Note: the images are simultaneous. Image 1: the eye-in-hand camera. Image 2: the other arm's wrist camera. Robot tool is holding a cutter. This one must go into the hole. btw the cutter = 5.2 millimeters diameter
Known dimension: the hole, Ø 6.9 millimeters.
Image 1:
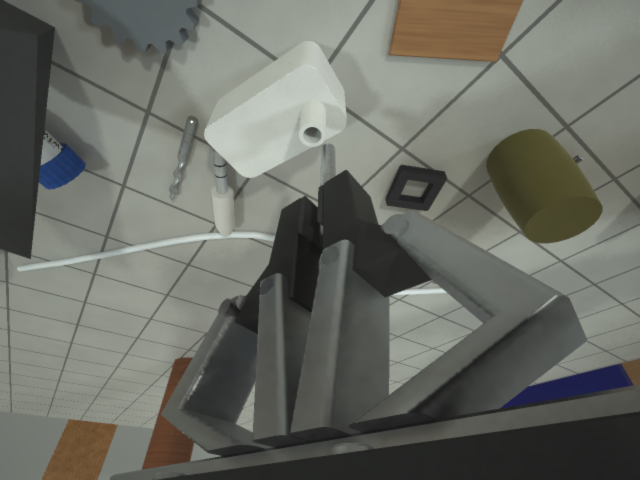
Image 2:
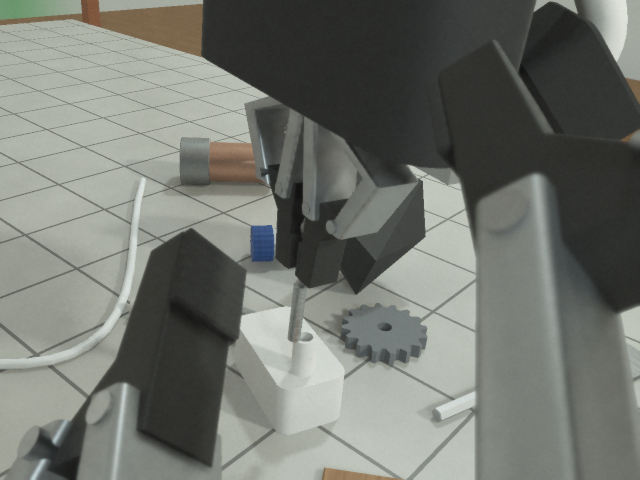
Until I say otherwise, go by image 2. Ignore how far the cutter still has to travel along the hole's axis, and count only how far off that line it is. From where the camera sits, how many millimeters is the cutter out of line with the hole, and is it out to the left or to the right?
4.6 mm, to the left

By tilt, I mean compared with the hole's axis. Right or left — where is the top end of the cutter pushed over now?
It is pushed over to the right.

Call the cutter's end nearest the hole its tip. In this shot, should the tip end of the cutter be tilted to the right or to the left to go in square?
It should be tilted to the right.

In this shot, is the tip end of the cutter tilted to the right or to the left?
It's tilted to the left.

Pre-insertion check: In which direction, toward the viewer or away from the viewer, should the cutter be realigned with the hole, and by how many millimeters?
Away from the viewer, 5.6 mm
